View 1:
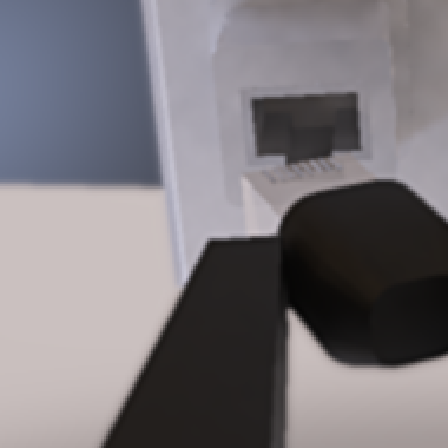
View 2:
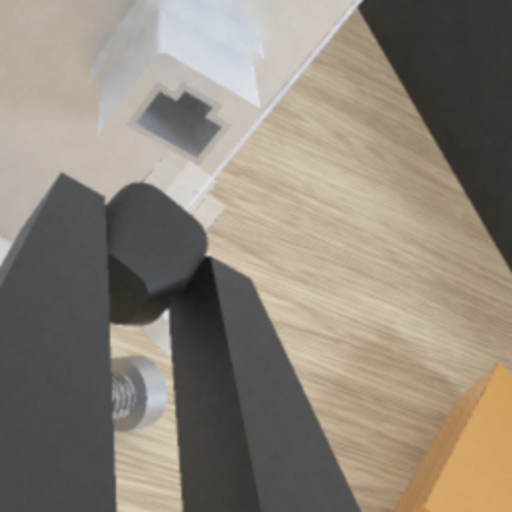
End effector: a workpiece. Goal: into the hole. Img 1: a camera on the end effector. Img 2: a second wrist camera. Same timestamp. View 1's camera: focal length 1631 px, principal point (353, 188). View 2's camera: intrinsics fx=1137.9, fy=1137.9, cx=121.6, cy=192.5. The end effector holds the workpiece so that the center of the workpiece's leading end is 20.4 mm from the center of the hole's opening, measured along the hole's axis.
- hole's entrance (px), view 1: (306, 124)
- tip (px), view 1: (297, 192)
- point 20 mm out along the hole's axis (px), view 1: (297, 190)
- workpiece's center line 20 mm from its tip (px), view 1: (368, 267)
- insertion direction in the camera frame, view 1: [0.02, -0.38, 0.93]
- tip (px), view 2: (182, 196)
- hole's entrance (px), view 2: (178, 124)
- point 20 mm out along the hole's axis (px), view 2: (181, 195)
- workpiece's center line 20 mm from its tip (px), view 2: (140, 250)
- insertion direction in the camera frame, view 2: [0.02, -0.57, 0.82]
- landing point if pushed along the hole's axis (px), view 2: (179, 124)
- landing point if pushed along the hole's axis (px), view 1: (306, 124)

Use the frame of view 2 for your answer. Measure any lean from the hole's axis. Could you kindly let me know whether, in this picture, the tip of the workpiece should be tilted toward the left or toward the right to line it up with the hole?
The tip should be tilted toward the left.

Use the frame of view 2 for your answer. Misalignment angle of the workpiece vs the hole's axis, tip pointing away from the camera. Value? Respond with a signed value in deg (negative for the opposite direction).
14

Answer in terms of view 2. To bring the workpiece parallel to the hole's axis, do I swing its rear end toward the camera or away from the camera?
away
